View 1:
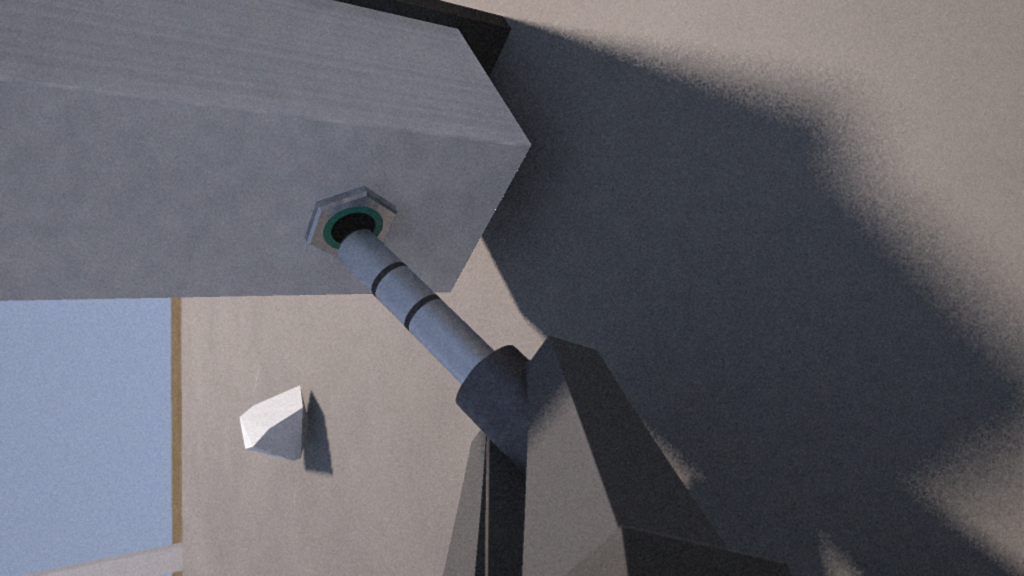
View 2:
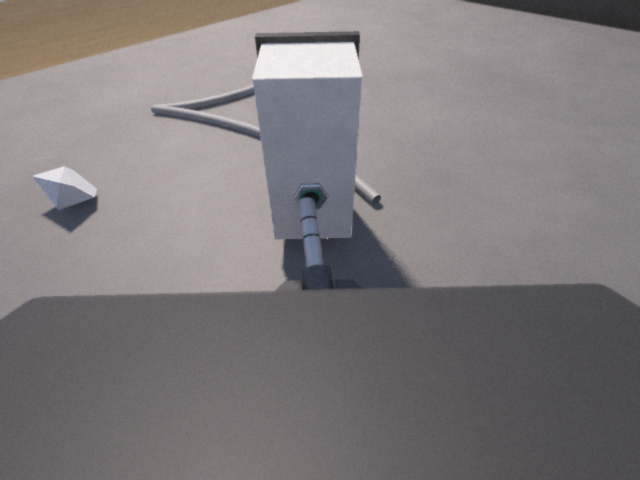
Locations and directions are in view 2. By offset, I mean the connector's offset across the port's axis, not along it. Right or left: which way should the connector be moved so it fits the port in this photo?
right
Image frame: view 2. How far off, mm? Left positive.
2 mm
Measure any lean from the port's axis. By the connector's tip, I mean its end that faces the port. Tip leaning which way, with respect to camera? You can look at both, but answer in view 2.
Toward the camera.
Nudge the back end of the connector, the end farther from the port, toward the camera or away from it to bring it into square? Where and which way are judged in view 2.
Toward the camera
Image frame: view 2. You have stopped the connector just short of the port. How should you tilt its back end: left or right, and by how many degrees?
Left, 7°
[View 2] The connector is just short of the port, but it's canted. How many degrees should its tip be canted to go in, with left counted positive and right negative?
-7°
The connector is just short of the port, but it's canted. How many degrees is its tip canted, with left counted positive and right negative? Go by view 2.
+7°
